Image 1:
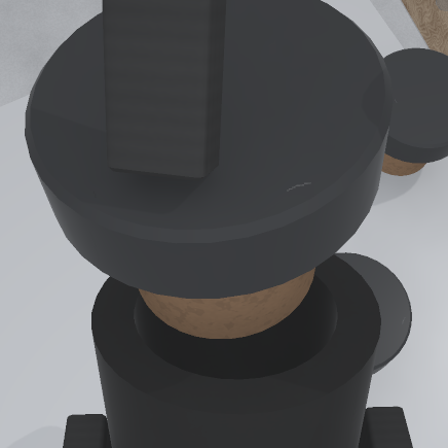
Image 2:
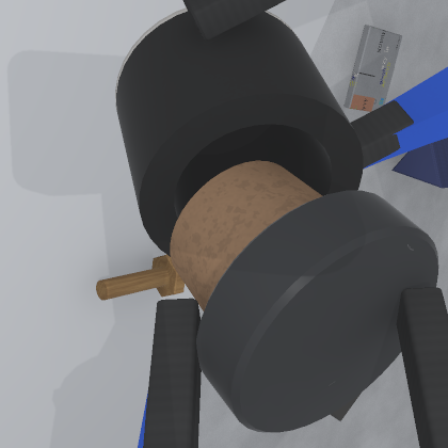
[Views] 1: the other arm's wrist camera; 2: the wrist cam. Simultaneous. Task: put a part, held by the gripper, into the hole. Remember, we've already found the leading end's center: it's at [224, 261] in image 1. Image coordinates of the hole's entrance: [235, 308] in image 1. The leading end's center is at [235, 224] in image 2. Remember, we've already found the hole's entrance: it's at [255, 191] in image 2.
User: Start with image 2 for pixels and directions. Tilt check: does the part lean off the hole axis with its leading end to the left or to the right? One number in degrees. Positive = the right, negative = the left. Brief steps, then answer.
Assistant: Leading end at [235, 224]
30 mm back along its center line: [330, 322]
If it were straight, that would be at [279, 345]
The difference has a component of 56.4 px to the right
At about 5.89 px/mm, that's 56.4 / 5.89 = 9.6 mm
Its tail end leans asin(9.6 / 30) = 19° that way, so its leading end points to the left
So: -19

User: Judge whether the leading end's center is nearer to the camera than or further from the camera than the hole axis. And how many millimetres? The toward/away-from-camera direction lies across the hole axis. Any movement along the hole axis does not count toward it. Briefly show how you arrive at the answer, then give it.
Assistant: Image 2: leading end at [235, 224], hole at [255, 191]
Image 1: leading end at [224, 261], hole at [235, 308]
Let g be the gap along the axis, d the offset away from image 2's camera, and s the offset to the right in image 2
s ≈ -5.9 mm
In image 2 it looks 4.7 mm out along the axis: 0.69 g + 0.72 d + 0.02 s = 4.7
In image 1 it looks -1.8 mm across the axis (right is positive): -1.0 d - 0.04 s = -1.8
Solving: g = 4.9 mm, d = 2.0 mm
So: Further, 2.0 mm

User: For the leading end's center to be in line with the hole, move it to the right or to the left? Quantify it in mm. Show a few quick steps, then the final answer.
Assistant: Leading end at [235, 224], hole at [255, 191]
Gap along the axis ≈ 4.9 mm
Pushed straight in, it lands at [230, 208]
Its miss has a component of 29.6 px to the left
Scale that way ≈ 4.99 px/mm
Offset = 29.6 / 4.99 = 5.9 mm
So: Right, 5.9 mm
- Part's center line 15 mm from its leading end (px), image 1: [217, 198]
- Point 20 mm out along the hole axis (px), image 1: [236, 197]
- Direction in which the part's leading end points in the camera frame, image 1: [0.09, 0.48, 0.87]
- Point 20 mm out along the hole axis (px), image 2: [283, 262]
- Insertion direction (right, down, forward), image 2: [-0.29, -0.66, 0.69]
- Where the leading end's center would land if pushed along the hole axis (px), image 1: [224, 285]
